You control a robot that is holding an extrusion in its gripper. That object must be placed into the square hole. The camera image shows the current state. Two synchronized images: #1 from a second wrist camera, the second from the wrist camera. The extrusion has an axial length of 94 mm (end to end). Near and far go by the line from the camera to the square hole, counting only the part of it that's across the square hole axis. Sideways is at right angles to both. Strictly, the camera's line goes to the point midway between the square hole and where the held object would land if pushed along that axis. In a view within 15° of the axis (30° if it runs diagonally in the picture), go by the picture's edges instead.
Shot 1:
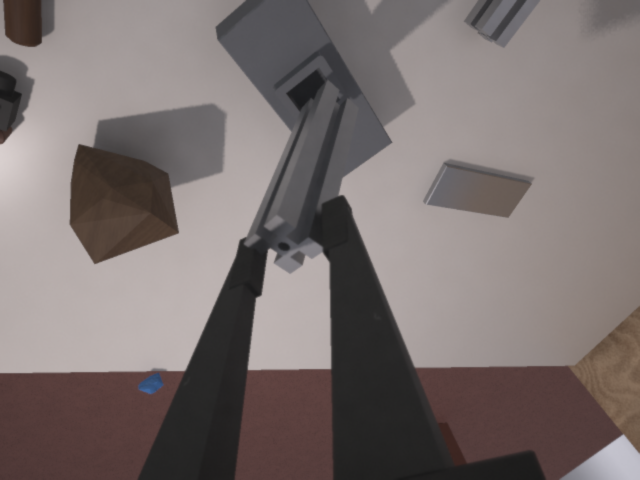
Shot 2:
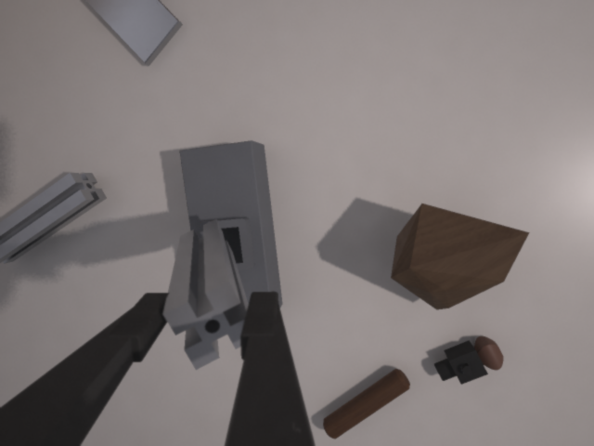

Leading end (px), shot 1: [329, 107]
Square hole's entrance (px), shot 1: [313, 96]
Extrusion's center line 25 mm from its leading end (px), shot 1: [320, 135]
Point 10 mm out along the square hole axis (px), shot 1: [318, 103]
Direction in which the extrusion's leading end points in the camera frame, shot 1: [0.18, -0.71, 0.68]
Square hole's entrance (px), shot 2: [223, 246]
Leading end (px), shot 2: [207, 243]
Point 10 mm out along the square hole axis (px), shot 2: [216, 249]
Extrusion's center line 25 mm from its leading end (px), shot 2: [207, 257]
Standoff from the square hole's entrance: 13.1 mm
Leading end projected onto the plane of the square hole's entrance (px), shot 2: [216, 239]
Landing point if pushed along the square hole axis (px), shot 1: [323, 98]
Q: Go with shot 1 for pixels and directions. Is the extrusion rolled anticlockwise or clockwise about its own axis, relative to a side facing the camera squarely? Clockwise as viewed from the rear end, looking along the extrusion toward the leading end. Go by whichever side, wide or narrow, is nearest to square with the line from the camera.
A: Clockwise
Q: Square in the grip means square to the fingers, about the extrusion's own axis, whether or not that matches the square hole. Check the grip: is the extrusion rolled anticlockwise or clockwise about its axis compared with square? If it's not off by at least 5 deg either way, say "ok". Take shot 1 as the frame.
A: Anticlockwise
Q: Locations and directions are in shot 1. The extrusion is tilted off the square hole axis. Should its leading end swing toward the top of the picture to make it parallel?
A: No
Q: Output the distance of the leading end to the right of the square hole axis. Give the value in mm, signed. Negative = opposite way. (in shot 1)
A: +5.2
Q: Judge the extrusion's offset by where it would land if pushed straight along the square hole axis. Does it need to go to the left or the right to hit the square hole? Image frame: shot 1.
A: left
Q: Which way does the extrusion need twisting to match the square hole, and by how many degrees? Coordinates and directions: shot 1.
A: Clockwise, 17°
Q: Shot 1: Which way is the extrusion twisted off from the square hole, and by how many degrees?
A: Counterclockwise, 17°
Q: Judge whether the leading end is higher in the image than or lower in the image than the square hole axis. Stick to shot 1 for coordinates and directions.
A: Lower
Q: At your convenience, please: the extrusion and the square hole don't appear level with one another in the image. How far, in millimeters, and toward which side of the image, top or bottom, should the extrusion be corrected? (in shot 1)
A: Toward the top, 1.3 mm
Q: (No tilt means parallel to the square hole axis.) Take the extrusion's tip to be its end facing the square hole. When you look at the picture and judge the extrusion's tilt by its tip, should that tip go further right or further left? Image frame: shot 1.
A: The tip should go further left.
